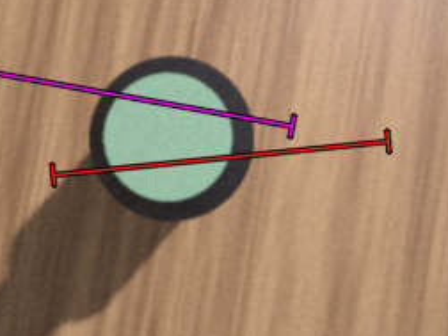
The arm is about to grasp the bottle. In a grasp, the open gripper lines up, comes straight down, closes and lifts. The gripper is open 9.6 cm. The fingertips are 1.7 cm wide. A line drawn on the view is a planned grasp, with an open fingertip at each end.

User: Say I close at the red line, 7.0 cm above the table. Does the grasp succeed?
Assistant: Yes
